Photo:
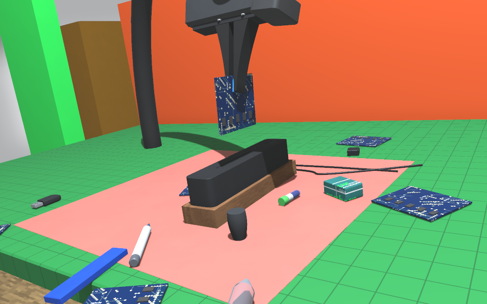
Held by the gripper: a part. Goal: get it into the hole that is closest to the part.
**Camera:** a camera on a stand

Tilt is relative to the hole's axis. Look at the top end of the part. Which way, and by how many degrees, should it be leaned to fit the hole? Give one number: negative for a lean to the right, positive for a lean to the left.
+2.7°

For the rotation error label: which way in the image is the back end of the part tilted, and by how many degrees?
Right, 2.7°

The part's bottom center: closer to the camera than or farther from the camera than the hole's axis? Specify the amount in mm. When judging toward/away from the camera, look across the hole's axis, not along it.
Unclear from this view: somewhere between 26.0 mm closer and 5.0 mm closer. A closer look or another angle would help.

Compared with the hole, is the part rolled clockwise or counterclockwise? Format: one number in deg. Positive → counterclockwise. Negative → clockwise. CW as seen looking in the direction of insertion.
0.0

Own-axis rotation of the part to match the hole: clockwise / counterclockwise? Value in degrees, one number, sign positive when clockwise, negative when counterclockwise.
0.0

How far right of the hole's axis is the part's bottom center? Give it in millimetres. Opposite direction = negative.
10.8

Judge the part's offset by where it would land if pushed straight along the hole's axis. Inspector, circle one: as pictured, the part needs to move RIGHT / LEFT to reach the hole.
Left

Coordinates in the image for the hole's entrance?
[233, 159]

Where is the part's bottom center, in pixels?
[238, 129]

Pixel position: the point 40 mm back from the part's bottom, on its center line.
[236, 96]

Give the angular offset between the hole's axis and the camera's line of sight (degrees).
75.9°

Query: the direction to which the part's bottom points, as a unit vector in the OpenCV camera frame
[0.08, 0.97, 0.22]

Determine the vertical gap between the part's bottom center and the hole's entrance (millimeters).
38.6 mm

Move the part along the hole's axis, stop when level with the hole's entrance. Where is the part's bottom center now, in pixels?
[242, 160]
